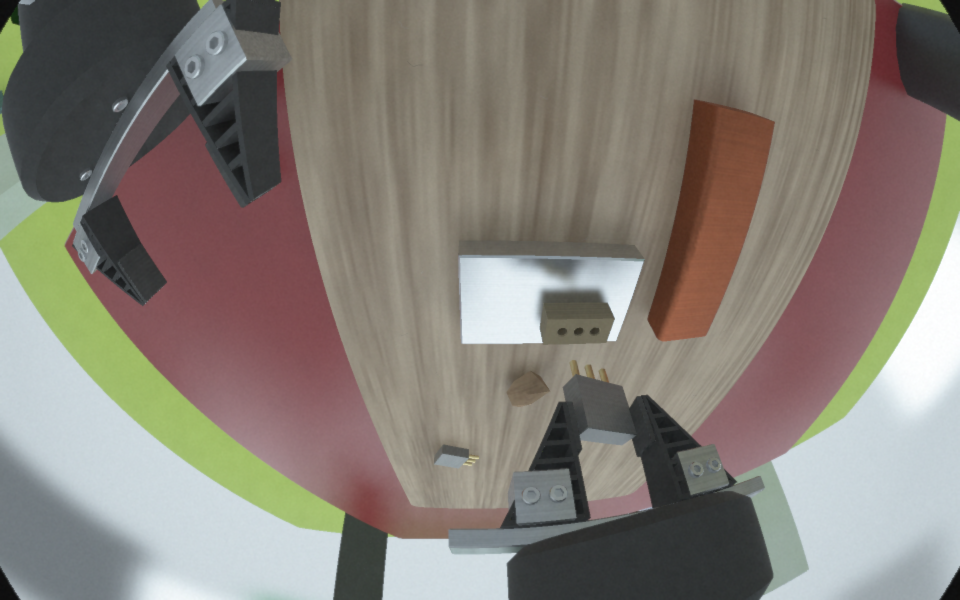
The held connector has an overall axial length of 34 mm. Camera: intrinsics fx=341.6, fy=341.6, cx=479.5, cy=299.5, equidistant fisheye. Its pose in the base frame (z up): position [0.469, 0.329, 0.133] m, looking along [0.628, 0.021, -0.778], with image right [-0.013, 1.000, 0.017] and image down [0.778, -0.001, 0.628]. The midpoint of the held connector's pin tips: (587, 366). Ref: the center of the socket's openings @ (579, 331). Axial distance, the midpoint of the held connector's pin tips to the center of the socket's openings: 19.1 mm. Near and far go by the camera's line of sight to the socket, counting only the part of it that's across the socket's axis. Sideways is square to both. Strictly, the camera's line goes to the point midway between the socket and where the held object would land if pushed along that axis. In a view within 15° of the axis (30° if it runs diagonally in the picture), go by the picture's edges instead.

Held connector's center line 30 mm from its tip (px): (604, 427)
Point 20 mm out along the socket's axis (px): (589, 365)
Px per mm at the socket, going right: 2.2
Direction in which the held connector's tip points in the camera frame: [-0.01, -0.64, 0.77]
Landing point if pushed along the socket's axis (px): (578, 335)

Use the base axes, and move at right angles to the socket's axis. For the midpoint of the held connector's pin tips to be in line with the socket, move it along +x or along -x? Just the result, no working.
-x

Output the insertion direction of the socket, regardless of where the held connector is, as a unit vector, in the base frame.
[0.00, 0.00, -1.00]

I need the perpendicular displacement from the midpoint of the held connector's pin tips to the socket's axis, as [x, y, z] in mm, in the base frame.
[-2.0, 0.0, 0.0]

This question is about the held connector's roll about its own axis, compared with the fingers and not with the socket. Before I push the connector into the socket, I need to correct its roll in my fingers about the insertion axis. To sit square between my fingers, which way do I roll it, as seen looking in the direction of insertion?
Counterclockwise

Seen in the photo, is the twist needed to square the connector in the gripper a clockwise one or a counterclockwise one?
It's a counterclockwise twist.

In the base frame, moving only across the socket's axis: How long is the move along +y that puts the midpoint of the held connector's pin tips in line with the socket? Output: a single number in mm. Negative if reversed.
0.0

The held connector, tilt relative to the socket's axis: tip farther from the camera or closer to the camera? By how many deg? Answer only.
0°

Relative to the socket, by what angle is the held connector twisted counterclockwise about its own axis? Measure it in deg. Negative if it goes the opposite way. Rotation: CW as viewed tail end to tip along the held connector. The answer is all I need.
-23

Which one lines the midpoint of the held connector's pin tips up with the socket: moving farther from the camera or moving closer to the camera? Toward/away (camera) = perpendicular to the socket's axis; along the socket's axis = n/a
Closer

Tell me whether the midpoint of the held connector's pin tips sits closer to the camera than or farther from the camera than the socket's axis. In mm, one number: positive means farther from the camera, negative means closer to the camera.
+1.8

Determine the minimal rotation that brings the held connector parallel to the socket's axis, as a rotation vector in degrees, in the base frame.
[0, -1, 0]
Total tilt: 1°
